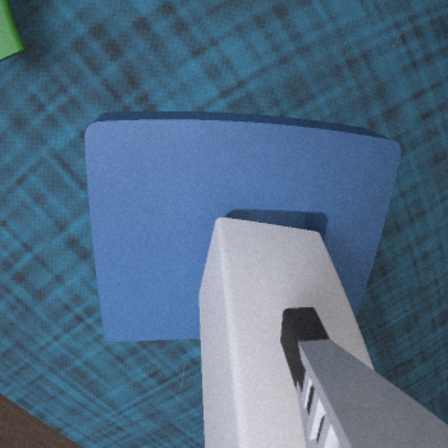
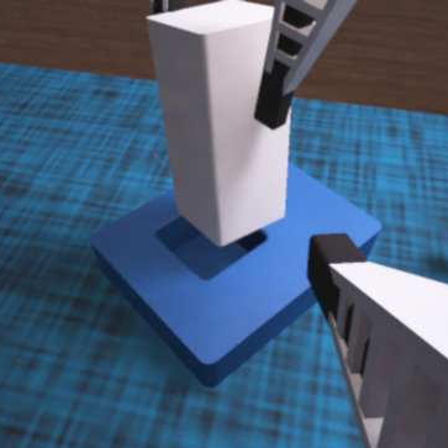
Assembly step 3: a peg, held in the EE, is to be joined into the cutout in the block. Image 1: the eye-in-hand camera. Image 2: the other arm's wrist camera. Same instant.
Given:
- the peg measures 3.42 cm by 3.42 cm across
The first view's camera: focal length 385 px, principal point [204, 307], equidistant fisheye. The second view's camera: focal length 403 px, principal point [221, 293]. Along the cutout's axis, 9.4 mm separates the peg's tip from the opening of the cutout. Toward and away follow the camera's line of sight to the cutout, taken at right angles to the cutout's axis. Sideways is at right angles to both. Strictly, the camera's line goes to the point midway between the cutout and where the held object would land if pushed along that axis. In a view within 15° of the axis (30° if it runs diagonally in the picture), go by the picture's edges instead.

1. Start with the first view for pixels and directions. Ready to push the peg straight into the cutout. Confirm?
Not yet. Swing the peg's back end 9° right and 7° closer to the camera, pivoting on its leading end. Turn it 6° counterclockwise, as seen from its back end. Shift the peg 6 mm right and 7 mm farther from the camera. Then slide it straight in.
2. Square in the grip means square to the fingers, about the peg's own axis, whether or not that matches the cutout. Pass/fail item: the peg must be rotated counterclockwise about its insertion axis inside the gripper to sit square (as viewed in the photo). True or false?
True
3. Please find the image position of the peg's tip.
[257, 266]
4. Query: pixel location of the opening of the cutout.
[273, 260]
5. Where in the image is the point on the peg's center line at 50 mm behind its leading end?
[283, 399]
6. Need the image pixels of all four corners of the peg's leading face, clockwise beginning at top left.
[216, 216], [322, 232], [289, 306], [198, 297]
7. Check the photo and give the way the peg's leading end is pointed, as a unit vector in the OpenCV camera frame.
[-0.04, -0.72, 0.69]
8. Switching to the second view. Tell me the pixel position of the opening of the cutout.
[210, 234]
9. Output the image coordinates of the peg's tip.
[229, 212]
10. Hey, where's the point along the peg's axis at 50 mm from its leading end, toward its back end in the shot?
[223, 89]
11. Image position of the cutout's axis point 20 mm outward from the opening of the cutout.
[208, 200]
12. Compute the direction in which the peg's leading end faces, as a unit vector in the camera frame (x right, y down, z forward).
[0.06, 0.71, 0.70]
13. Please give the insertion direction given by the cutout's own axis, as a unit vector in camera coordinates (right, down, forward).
[0.00, 0.57, 0.82]
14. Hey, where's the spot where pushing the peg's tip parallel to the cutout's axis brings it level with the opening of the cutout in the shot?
[229, 228]
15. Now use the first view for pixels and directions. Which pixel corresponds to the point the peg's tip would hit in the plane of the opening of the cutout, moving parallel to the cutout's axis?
[250, 253]
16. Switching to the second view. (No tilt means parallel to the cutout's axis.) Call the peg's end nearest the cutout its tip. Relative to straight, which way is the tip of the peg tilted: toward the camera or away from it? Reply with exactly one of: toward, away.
toward
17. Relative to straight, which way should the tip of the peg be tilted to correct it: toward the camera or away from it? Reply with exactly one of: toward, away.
away
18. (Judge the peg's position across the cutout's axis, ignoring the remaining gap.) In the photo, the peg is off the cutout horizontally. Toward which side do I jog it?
The left side
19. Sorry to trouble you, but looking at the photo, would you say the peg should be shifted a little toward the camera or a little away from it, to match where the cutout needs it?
toward
